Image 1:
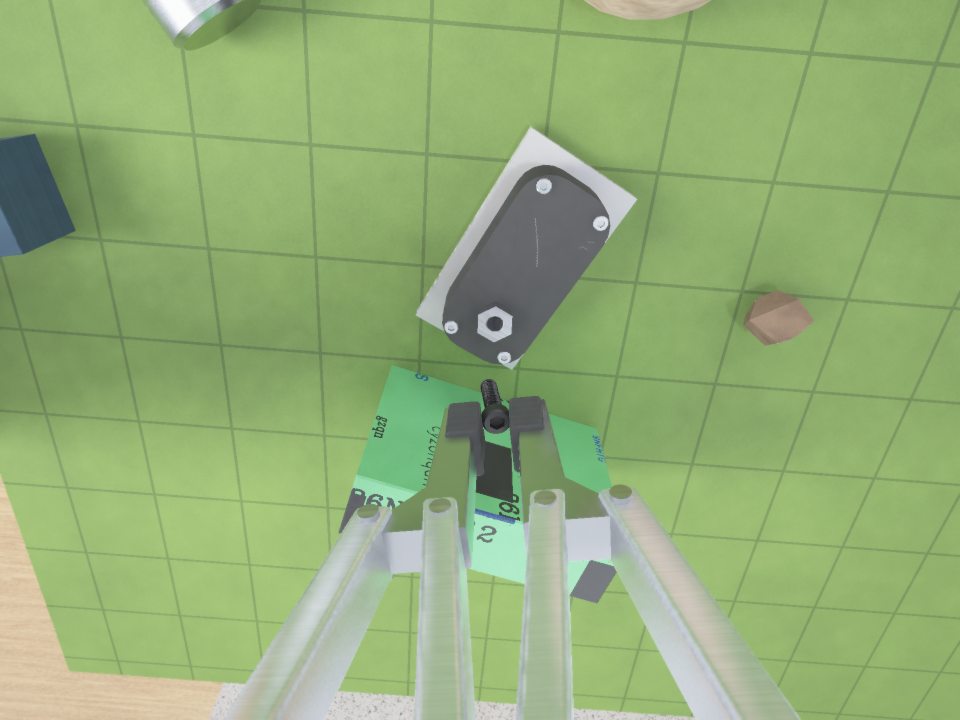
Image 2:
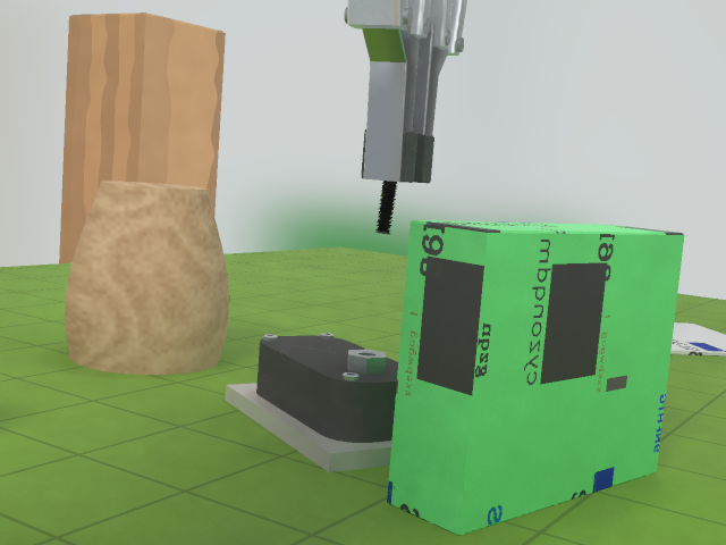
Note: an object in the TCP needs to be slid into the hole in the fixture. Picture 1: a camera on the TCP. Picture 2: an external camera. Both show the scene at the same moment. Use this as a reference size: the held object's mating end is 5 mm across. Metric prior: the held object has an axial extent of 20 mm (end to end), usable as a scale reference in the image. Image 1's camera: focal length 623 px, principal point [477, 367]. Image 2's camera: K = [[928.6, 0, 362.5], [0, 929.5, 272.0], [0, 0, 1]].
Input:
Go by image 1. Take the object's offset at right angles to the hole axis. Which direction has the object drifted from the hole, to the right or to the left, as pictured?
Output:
It has drifted to the left.
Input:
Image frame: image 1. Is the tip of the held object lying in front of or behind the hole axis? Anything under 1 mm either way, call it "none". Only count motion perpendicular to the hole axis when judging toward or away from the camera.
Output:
Behind
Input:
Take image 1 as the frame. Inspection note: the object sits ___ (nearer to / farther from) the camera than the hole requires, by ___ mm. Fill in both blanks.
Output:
Farther from, 3.0 mm
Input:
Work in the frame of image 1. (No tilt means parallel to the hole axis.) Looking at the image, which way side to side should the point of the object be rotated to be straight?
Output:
Right
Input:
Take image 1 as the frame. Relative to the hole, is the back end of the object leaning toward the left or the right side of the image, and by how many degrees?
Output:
Toward the right side, 7 degrees
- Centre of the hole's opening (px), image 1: [494, 324]
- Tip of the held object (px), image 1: [488, 385]
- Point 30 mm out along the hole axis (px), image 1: [494, 364]
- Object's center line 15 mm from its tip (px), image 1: [494, 412]
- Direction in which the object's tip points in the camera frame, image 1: [-0.10, -0.46, 0.88]
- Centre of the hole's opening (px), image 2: [367, 353]
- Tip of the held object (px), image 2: [382, 233]
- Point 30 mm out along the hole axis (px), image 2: [374, 257]
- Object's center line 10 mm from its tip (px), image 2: [387, 200]
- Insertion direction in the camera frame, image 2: [-0.08, 0.99, 0.12]
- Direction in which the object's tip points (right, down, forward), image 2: [-0.14, 0.99, 0.01]
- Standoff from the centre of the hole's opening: 38.0 mm
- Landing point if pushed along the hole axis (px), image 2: [373, 355]
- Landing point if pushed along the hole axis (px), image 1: [489, 332]
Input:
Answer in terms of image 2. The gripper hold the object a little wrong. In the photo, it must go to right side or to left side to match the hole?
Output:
Left side
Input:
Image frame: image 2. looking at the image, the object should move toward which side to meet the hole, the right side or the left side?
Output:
the left side
